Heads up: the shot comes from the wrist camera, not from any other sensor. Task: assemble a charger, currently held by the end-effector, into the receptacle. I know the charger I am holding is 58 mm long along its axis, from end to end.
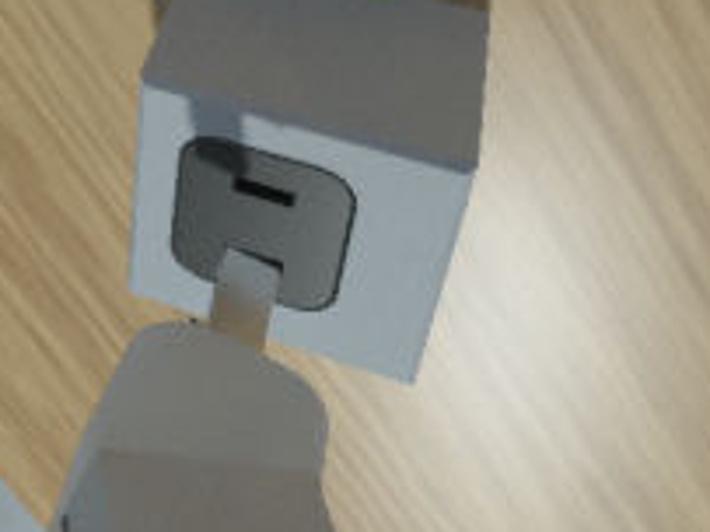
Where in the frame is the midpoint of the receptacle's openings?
[258, 226]
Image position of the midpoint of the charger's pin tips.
[231, 295]
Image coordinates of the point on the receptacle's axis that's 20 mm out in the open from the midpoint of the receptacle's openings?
[219, 373]
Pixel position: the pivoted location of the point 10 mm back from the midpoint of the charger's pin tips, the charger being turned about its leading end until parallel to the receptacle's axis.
[210, 373]
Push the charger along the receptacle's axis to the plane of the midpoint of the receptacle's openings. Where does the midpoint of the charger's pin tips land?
[250, 224]
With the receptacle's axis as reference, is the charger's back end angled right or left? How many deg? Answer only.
1° right
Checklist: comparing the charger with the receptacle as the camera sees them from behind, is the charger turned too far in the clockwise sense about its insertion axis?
Yes
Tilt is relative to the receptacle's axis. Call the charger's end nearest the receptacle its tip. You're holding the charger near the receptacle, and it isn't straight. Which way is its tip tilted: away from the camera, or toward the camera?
away
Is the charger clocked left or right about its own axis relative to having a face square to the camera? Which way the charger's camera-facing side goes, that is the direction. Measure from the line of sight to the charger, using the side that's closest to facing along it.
right
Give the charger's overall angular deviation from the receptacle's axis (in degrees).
7
